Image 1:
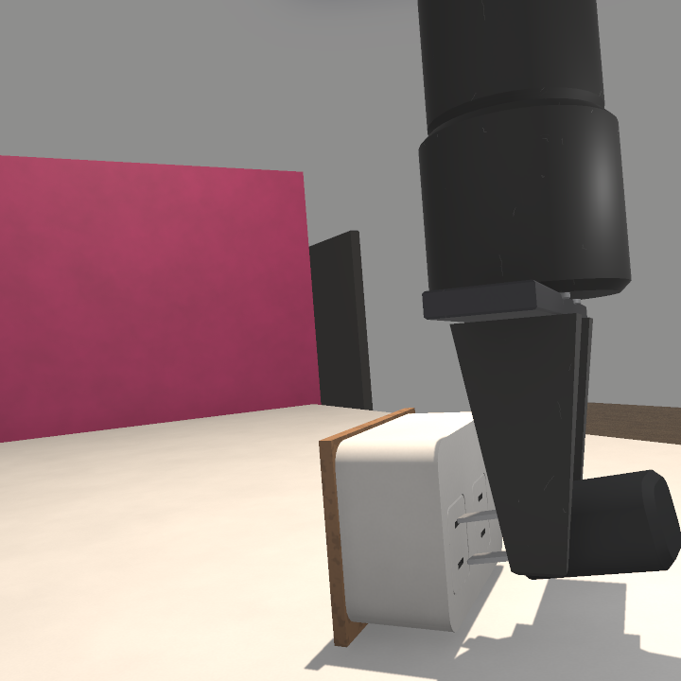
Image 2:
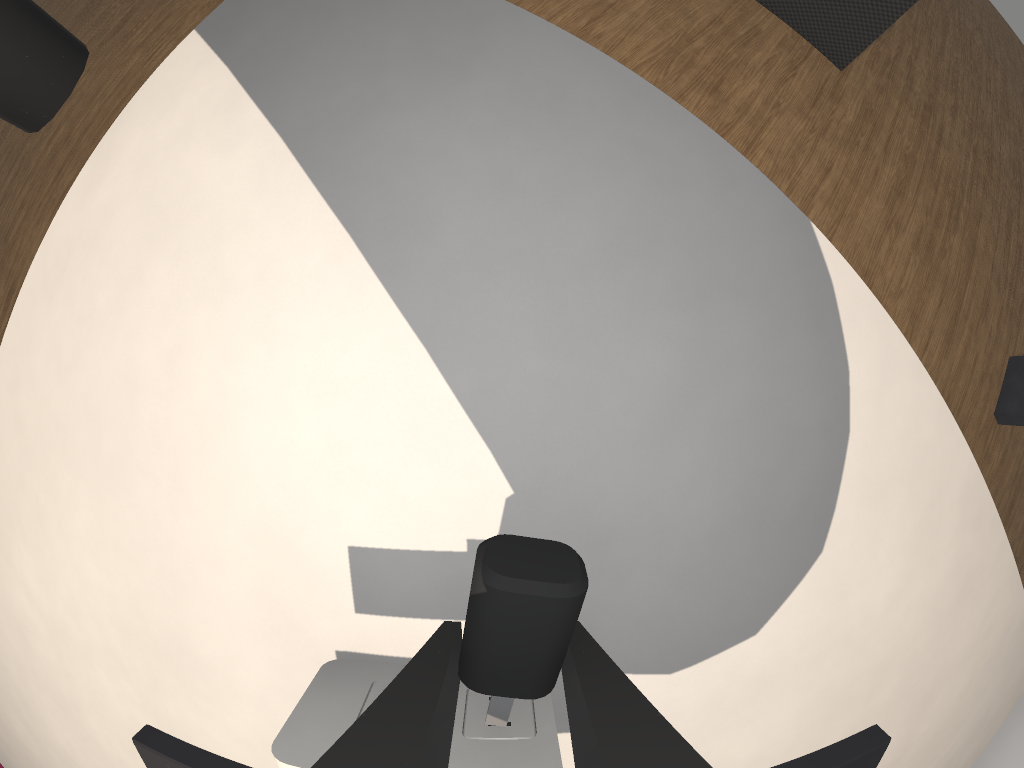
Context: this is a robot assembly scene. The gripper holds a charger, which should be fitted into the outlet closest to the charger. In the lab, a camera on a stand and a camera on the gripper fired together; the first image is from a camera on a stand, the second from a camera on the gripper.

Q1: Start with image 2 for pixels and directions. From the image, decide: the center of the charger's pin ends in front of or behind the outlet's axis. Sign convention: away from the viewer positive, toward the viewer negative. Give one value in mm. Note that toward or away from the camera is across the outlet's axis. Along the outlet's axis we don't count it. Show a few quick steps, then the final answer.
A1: Image 2: tip at [496, 708], outlet at [499, 711]
Image 1: tip at [465, 538], outlet at [459, 542]
Let g be the gap along the axis, d the offset away from image 2's camera, and s the offset to the right in image 2
s ≈ -1.0 mm
In image 2 it looks 0.7 mm out along the axis: 0.74 g + 0.67 d = 0.7
In image 1 it looks -1.3 mm across the axis (down is positive): 0.95 d + 0.32 s = -1.3
Solving: g = 1.9 mm, d = -1.0 mm
Final answer: -1.0
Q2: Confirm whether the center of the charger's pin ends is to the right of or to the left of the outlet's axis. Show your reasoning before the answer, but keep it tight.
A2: Tip at [496, 708], outlet at [499, 711]
Gap along the axis ≈ 1.9 mm
Pushed straight in, it lands at [496, 713]
Its miss has a component of 3.2 px to the left
Scale that way ≈ 3.25 px/mm
Offset = 3.2 / 3.25 = 1.0 mm
Final answer: left
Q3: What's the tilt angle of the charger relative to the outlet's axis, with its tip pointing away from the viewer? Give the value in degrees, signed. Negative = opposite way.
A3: 11
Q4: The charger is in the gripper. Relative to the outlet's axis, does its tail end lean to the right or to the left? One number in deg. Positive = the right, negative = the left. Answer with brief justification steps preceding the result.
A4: Tip at [496, 708]
50 mm back along its center line: [526, 589]
If it were straight, that would be at [493, 569]
The difference has a component of 31.0 px to the right
At about 3.93 px/mm, that's 31.0 / 3.93 = 7.9 mm
Its tail end leans asin(7.9 / 50) = 9° that way, so its tip points to the left
Final answer: 9
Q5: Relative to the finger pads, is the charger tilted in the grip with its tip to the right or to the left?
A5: left
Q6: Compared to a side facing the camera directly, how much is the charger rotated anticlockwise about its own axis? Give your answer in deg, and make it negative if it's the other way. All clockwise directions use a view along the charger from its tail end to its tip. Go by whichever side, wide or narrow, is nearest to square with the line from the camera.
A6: 8
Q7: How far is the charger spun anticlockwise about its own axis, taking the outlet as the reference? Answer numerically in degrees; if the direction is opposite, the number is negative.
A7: -1
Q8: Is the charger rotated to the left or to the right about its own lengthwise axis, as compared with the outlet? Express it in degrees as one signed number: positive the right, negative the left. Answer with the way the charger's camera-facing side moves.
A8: -1
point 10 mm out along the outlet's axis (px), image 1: [491, 544]
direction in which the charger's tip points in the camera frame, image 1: [-0.81, 0.26, 0.53]
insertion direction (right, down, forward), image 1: [-0.92, 0.07, 0.40]
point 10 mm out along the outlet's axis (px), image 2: [499, 687]
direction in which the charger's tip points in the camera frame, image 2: [-0.17, 0.97, 0.18]
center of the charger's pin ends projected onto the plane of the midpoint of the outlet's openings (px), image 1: [459, 538]
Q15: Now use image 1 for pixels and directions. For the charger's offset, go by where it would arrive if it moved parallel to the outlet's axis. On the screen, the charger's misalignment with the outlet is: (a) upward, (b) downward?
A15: (a) upward
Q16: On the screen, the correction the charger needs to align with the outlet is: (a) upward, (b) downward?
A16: (b) downward
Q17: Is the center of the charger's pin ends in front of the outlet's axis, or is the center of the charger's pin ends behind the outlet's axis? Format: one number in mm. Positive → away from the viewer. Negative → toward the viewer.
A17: 0.6
